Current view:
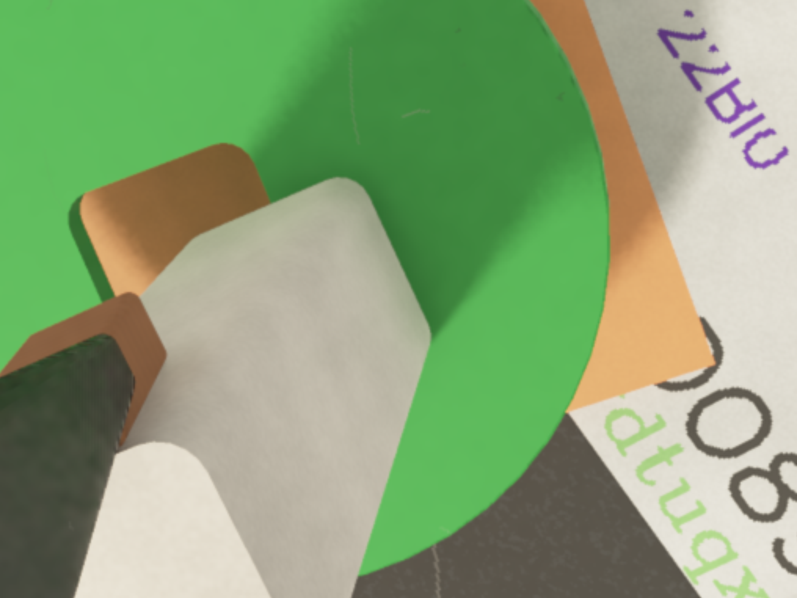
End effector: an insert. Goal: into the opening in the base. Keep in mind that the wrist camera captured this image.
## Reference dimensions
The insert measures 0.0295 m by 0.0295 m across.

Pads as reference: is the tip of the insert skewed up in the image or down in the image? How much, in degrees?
0°
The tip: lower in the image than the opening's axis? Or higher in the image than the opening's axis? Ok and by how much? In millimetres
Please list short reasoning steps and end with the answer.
Tip at [306, 299], opening at [188, 262]
Gap along the axis ≈ 2.4 mm
Pushed straight in, it lands at [309, 294]
Its miss has a component of 28.2 px down in the image
Scale that way ≈ 6.59 px/mm
Offset = 28.2 / 6.59 = 4.3 mm
Answer: lower, 4.3 mm
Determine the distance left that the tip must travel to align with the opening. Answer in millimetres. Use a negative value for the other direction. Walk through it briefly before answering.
Tip at [306, 299], opening at [188, 262]
Gap along the axis ≈ 2.4 mm
Pushed straight in, it lands at [309, 294]
Its miss has a component of 119.7 px right
Scale that way ≈ 6.73 px/mm
Offset = 119.7 / 6.73 = 17.8 mm
Answer: 17.8
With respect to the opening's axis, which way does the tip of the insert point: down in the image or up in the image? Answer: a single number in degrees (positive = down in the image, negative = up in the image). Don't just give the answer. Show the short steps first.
Tip at [306, 299]
50 mm back along its center line: [237, 417]
If it were straight, that would be at [237, 418]
The difference has a component of 0.4 px up in the image
At about 8.04 px/mm, that's 0.4 / 8.04 = 0.0 mm
Its tail end leans asin(0.0 / 50) = 0° that way
Answer: 0
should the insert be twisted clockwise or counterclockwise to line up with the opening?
clockwise
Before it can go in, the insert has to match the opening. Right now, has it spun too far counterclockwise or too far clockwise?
counterclockwise
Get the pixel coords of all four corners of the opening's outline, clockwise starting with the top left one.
[57, 203], [241, 133], [319, 321], [138, 385]
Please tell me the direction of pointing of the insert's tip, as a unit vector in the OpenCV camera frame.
[0.12, -0.28, 0.95]
